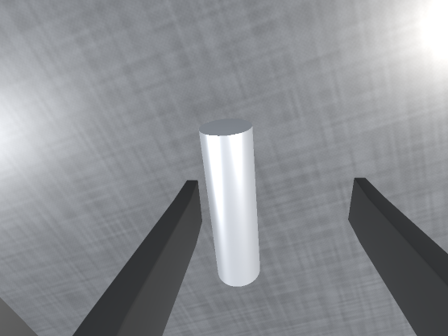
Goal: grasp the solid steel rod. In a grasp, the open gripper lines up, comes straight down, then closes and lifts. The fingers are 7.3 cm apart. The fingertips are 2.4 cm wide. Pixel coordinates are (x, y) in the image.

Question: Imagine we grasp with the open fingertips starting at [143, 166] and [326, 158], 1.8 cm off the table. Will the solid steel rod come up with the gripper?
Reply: No.
